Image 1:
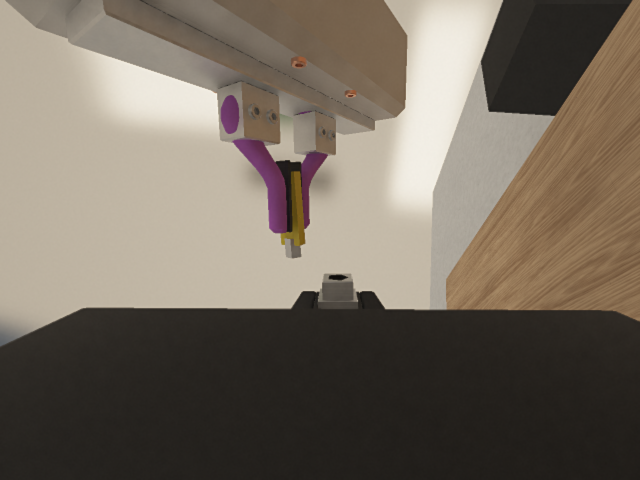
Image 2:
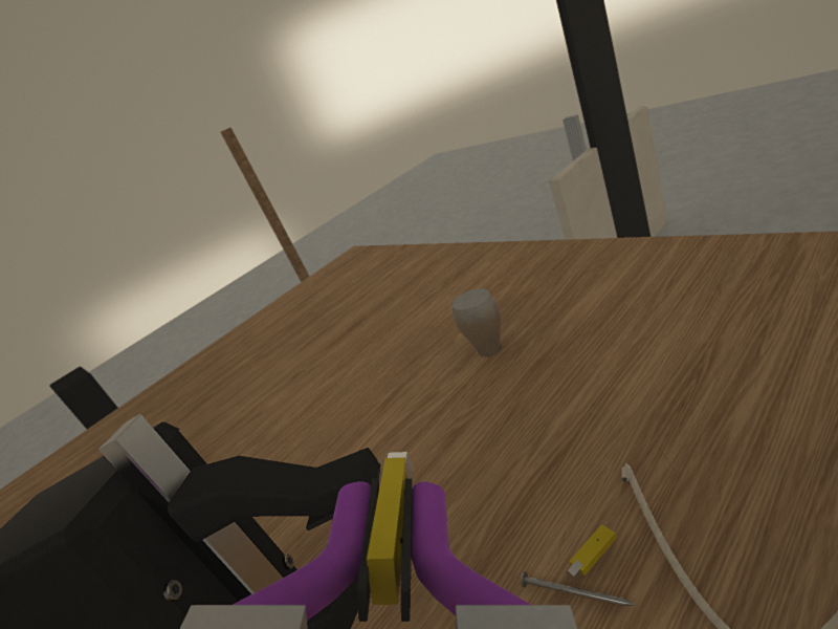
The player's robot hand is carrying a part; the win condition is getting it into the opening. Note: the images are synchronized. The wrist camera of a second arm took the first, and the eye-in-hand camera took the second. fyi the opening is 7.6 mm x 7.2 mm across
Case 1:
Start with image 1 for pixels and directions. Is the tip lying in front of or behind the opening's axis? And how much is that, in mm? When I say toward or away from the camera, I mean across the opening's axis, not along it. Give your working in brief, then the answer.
Image 1: tip at (294, 256), opening at (337, 277)
Image 2: tip at (398, 462), opening at (363, 549)
Let g be the gap along the axis, d the offset away from image 1's camera, and s the offset to the right in image 1
s ≈ -16.9 mm
In image 1 it looks 9.0 mm out along the axis: 0.95 g + 0.3 d + 0.03 s = 9.0
In image 2 it looks 5.6 mm across the axis (right is positive): 0.72 d + 0.69 s = 5.6
Solving: g = 2.4 mm, d = 24.0 mm
Answer: 24.0 mm behind
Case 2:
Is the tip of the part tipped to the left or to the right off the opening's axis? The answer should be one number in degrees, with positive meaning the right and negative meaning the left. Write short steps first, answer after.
Tip at (294, 256)
10 mm back along its center line: (292, 234)
If it were straight, that would be at (293, 234)
The difference has a component of 1.2 px to the left
At about 2.32 px/mm, that's 1.2 / 2.32 = 0.5 mm
Its back end leans asin(0.5 / 10) = 3° that way, so its tip points to the right
Answer: 3
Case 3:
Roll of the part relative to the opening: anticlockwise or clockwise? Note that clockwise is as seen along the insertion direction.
clockwise
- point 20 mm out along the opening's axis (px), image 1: (337, 221)
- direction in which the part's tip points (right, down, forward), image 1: [0.06, 0.98, 0.17]
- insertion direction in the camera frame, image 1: [0.01, 0.99, 0.15]
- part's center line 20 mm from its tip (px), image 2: (391, 519)
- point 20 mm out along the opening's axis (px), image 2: (354, 617)
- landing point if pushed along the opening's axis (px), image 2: (399, 456)
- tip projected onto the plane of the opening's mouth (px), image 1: (294, 261)
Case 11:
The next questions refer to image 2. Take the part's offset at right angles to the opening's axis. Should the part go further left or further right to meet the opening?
left
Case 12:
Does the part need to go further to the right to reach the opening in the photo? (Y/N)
N
